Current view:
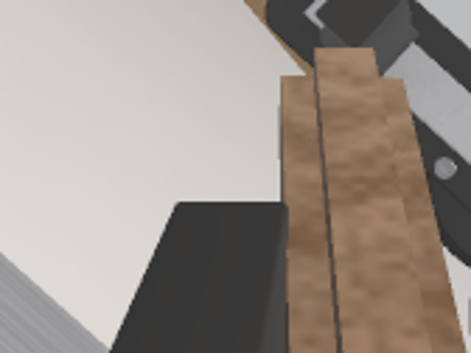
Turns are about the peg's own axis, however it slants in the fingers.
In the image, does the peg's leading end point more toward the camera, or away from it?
Away
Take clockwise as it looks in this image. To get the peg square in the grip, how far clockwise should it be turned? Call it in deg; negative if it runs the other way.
-4
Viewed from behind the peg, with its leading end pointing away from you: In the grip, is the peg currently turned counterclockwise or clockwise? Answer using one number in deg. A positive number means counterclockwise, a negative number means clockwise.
-4
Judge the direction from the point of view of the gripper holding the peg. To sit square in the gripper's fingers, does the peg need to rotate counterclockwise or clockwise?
Counterclockwise
